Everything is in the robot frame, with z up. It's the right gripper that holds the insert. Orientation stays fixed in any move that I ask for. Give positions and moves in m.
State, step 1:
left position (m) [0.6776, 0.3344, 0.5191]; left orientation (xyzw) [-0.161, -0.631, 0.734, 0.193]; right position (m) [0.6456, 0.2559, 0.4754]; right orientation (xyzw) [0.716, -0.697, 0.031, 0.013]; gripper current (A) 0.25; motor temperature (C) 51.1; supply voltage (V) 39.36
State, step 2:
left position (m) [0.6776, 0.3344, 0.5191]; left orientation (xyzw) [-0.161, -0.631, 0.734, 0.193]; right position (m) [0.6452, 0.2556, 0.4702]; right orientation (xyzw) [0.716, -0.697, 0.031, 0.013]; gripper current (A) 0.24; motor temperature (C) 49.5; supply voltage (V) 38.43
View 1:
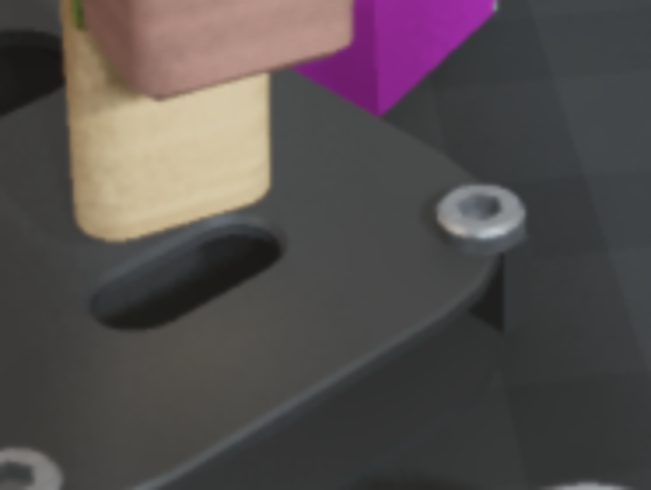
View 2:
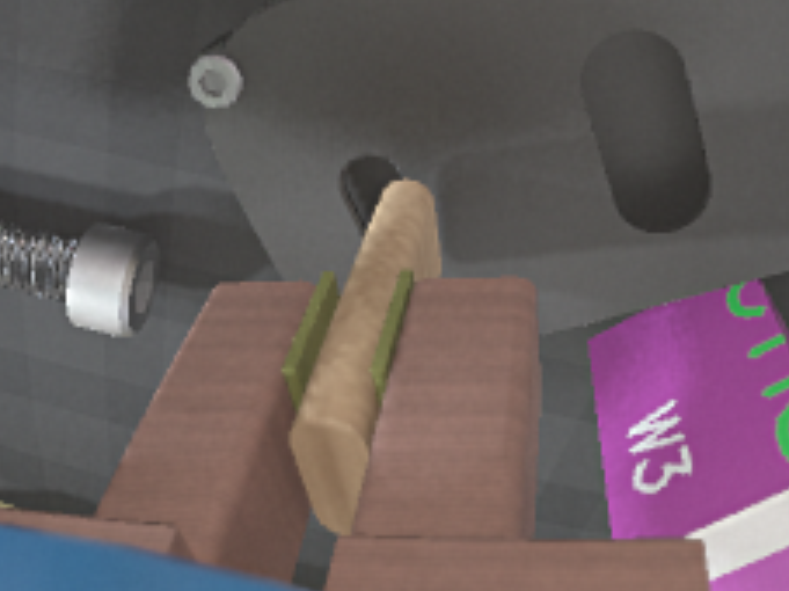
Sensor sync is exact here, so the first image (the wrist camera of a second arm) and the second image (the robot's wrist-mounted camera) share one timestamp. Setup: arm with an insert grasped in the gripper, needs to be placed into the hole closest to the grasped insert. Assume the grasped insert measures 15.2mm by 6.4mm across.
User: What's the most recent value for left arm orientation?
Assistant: [-0.161, -0.631, 0.734, 0.193]
